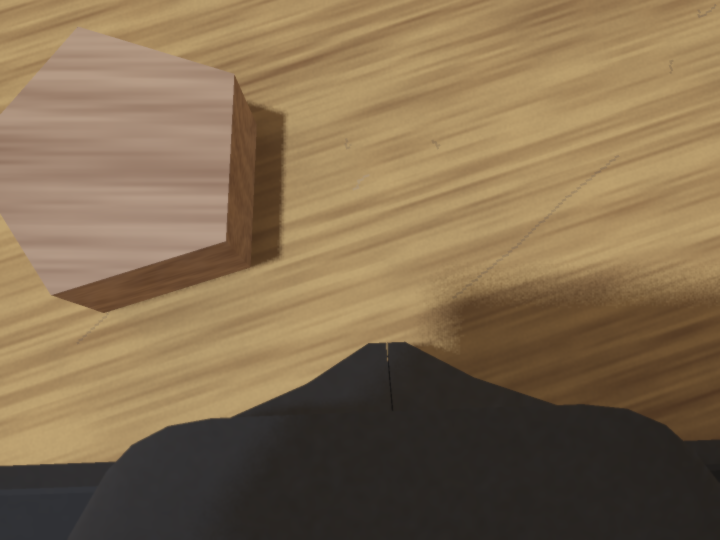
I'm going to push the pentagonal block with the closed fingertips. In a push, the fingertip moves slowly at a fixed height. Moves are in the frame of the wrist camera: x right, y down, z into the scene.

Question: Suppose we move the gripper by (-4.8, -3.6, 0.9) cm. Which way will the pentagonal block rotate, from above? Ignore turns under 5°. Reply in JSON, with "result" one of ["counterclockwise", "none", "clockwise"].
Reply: {"result": "none"}

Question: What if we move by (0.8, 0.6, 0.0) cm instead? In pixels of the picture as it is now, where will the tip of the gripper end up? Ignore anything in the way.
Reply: (426, 394)
